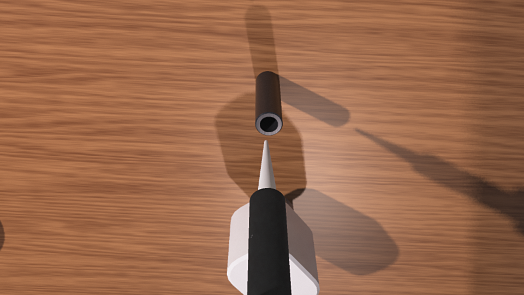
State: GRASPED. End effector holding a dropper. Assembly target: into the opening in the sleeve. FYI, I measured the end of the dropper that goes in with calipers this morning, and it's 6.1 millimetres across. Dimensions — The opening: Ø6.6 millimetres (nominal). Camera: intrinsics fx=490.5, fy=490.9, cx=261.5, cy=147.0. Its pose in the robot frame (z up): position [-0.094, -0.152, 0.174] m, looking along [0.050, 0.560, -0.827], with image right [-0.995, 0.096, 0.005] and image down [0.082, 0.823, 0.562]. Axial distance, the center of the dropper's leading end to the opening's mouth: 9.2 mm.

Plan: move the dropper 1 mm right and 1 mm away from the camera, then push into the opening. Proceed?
Not yet. That move goes the wrong way. Shift the dropper 1 mm right and 1 mm toward the camera. Then push it straight in.
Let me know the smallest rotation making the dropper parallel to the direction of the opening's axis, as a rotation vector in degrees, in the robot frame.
[0, 0, 0]
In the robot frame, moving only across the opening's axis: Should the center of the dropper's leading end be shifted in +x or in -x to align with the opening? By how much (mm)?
-x, 1 mm
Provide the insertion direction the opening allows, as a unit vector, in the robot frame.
[0.00, 0.00, -1.00]
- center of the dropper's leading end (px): [266, 141]
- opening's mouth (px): [268, 124]
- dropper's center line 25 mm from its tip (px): [267, 187]
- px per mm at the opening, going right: 2.8
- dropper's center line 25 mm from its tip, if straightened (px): [267, 187]
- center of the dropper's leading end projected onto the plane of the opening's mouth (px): [265, 127]
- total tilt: 0°
